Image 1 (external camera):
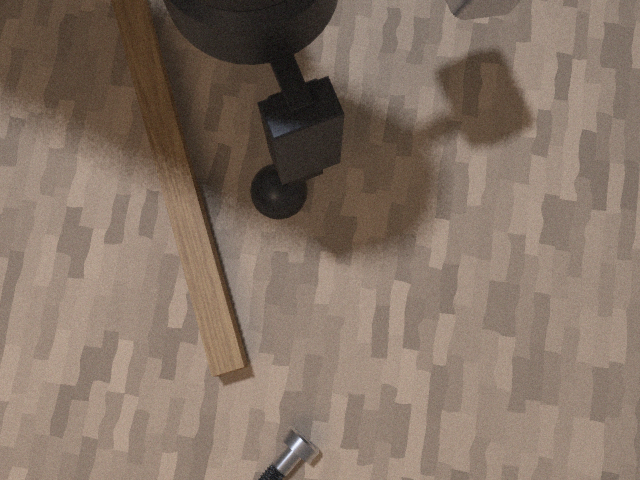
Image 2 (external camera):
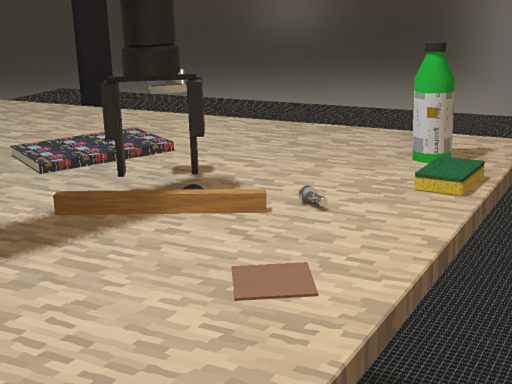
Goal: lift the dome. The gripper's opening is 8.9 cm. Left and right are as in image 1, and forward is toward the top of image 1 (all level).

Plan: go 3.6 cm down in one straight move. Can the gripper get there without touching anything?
No.
